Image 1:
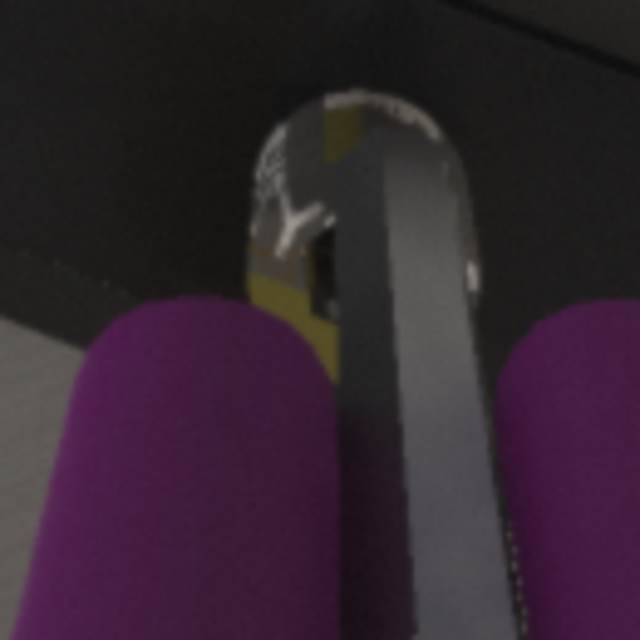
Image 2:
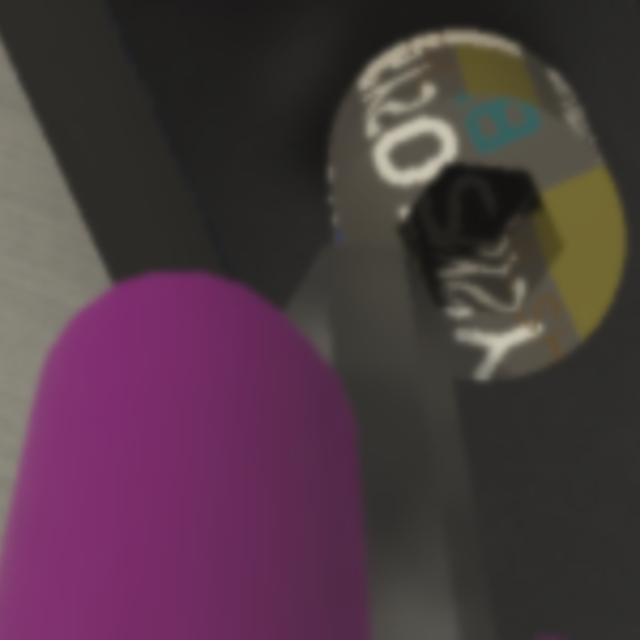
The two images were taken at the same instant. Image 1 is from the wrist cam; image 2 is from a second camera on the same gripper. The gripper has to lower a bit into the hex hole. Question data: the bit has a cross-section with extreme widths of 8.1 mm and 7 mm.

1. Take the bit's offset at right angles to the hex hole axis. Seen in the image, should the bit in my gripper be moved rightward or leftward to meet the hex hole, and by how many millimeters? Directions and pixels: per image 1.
Leftward, 2.4 mm

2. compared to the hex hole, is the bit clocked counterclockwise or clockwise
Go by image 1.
counterclockwise

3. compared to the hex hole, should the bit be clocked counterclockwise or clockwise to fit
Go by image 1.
clockwise

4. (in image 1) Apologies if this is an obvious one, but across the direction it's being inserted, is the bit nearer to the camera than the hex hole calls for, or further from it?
nearer

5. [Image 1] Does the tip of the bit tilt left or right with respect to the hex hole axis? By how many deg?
0°

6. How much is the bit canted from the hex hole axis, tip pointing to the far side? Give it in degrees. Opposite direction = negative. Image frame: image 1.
1
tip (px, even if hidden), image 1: (395, 181)
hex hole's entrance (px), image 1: (363, 274)
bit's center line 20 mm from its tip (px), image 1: (410, 349)
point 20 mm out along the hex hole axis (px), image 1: (370, 463)
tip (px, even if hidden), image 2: (362, 309)
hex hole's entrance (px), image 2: (480, 238)
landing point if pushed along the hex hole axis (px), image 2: (361, 299)
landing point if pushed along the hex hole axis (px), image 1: (394, 172)
